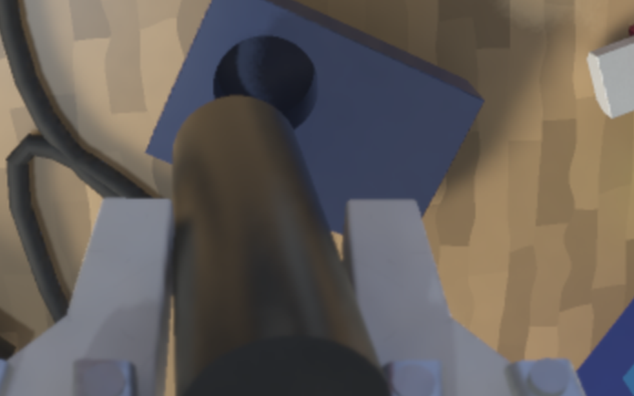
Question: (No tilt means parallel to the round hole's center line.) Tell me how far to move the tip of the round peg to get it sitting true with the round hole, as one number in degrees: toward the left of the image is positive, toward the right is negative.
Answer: -5°
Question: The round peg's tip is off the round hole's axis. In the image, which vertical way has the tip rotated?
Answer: Up
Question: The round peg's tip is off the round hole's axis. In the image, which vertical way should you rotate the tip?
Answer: Down
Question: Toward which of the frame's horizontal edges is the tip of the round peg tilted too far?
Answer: Toward the top edge
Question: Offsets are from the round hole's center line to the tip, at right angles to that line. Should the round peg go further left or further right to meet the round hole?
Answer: right
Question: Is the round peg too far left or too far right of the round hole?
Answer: left
